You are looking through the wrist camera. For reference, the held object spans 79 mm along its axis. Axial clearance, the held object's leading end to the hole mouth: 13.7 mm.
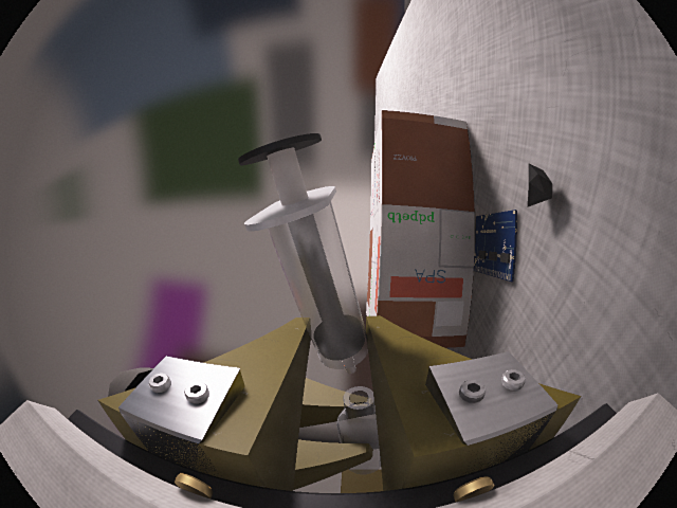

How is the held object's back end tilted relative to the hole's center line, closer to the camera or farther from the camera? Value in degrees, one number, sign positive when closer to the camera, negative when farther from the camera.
6

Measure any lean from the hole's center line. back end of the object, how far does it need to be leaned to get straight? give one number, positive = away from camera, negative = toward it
+6°

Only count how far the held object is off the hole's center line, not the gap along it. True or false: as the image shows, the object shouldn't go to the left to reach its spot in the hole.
True

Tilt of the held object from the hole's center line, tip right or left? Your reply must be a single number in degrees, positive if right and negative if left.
9

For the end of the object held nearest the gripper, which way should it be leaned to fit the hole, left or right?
right

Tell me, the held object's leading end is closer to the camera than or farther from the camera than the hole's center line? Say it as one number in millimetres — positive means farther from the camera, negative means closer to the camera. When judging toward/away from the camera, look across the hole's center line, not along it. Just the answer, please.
2.8

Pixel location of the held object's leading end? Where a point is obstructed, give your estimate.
[351, 370]

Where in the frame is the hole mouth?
[358, 397]

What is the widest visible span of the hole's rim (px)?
19

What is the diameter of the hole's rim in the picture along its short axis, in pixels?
14

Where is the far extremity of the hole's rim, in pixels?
[358, 390]

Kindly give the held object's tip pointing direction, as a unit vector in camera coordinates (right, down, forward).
[0.25, 0.90, 0.36]

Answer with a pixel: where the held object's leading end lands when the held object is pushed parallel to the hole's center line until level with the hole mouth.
[353, 392]

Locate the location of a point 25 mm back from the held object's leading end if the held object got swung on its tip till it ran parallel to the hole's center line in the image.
[345, 315]
